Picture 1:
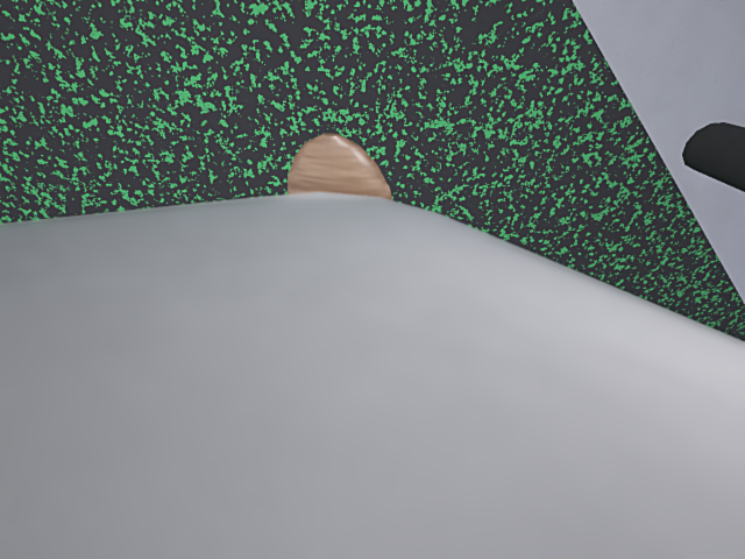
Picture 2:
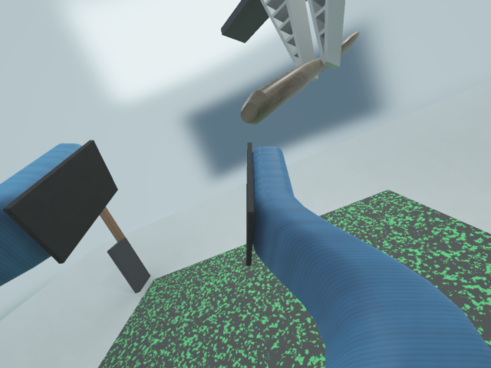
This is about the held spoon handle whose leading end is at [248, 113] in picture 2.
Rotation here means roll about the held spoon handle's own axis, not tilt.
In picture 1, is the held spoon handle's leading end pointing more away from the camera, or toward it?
away

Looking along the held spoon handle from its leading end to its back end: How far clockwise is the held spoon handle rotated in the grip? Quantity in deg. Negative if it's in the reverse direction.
-16

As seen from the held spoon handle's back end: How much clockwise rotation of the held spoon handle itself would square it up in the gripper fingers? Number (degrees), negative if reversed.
-16

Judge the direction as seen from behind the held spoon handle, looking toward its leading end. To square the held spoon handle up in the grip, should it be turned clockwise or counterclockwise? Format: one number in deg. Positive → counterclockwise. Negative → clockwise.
+16
